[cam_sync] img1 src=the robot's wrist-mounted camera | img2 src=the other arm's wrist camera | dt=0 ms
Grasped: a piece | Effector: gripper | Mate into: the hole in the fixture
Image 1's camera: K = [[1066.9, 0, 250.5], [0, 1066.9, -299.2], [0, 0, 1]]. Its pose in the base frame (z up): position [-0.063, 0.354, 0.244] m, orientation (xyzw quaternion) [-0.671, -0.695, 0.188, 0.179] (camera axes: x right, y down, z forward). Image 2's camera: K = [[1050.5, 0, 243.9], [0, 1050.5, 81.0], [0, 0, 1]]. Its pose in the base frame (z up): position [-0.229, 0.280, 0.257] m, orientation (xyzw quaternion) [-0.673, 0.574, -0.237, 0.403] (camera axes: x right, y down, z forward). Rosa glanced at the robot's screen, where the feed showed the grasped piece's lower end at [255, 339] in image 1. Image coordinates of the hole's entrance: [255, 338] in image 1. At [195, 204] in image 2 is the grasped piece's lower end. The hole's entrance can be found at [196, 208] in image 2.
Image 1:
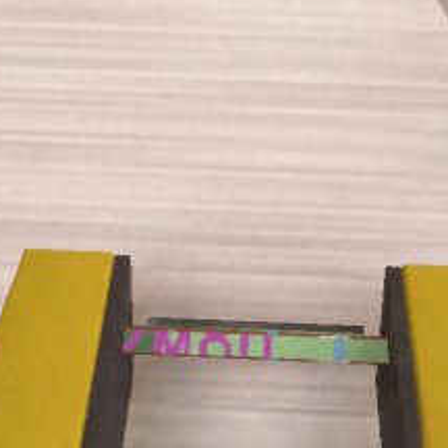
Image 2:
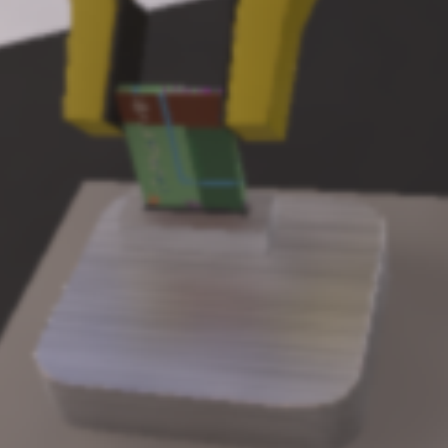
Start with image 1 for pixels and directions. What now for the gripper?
It's lined up and straight, so push it straight in.
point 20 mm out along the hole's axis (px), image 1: [255, 341]
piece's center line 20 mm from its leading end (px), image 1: [255, 343]
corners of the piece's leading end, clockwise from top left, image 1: [151, 324], [359, 333], [359, 355], [150, 346]
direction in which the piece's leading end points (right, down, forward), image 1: [0.00, 0.50, 0.87]
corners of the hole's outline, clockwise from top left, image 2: [146, 200], [251, 205], [248, 216], [142, 210]
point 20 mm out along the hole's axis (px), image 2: [180, 139]
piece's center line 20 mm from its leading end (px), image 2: [179, 134]
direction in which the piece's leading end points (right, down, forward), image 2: [0.14, 0.81, 0.56]
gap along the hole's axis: 1 mm
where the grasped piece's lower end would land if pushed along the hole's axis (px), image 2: [196, 207]
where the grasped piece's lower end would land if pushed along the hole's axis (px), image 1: [255, 339]
